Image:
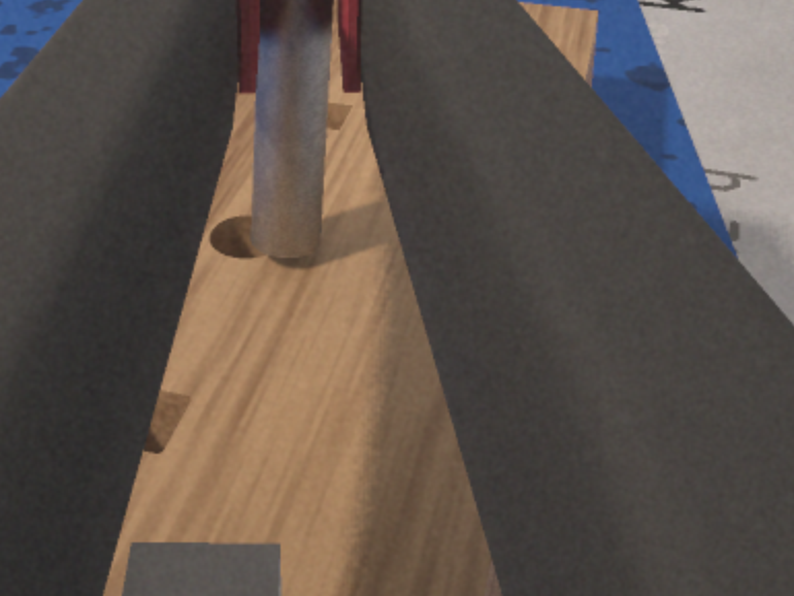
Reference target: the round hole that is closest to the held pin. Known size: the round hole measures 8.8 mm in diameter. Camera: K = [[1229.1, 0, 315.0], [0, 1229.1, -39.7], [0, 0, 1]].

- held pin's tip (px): [285, 239]
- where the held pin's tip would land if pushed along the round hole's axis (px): [285, 252]
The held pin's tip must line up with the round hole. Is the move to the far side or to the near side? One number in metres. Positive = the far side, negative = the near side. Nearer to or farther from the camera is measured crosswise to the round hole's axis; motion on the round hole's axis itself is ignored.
0.003
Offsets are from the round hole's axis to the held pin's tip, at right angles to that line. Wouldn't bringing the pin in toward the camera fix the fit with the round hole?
No
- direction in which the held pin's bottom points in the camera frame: [-0.05, 0.95, 0.32]
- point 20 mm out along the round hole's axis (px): [243, 80]
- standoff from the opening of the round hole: 0.002 m
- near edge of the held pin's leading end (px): [286, 258]
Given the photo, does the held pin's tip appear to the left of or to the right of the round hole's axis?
right
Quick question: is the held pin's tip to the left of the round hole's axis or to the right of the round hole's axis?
right
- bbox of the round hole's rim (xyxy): [209, 215, 285, 258]
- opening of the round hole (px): [247, 236]
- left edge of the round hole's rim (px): [209, 237]
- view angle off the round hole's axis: 56.1°
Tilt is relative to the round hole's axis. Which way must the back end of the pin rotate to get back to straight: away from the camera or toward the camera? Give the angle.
Toward the camera, 2.7°
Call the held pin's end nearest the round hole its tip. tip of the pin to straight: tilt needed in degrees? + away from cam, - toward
+2.7°
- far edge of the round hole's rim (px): [247, 215]
